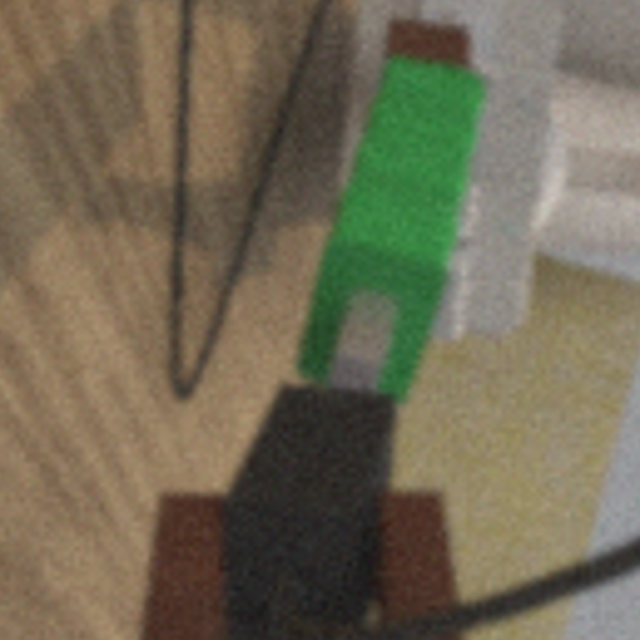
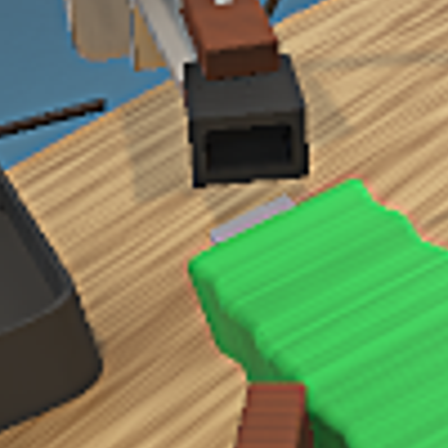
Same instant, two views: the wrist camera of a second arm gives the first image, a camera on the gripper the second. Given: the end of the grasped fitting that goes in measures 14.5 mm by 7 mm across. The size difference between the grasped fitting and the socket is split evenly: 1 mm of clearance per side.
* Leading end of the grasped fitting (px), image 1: (350,389)
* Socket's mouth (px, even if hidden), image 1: (337,463)
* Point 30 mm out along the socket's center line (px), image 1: (370,369)
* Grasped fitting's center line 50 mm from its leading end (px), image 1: (402,196)
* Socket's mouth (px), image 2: (249,149)
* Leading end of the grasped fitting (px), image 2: (251,229)
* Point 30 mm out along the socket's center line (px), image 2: (264,225)
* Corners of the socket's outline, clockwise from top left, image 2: (203,130), (292,122), (294,166), (206,175)
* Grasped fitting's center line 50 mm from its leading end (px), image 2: (405,380)
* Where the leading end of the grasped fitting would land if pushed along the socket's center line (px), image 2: (239,161)
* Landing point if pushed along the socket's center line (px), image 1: (317,475)
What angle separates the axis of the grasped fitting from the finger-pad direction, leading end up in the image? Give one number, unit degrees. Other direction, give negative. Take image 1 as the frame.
-33
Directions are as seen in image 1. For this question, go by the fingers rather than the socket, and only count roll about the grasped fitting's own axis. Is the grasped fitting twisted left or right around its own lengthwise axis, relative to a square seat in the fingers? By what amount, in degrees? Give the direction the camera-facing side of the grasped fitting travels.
Right, 11°
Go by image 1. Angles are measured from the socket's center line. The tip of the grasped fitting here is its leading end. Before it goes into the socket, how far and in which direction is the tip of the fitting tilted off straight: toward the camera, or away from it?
19° away from the camera
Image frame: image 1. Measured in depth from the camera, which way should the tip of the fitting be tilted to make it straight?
Toward the camera
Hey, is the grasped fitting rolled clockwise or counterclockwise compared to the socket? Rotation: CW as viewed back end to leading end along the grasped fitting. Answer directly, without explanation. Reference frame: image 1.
Counterclockwise
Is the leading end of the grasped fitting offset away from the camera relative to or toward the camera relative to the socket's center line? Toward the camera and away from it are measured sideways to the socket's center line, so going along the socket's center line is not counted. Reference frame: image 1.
Away
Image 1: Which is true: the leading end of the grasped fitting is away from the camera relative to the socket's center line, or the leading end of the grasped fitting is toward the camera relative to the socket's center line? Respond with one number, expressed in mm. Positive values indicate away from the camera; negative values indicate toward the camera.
3
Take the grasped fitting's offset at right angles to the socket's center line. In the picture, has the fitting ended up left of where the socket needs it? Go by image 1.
Yes
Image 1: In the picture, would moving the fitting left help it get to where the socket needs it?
No
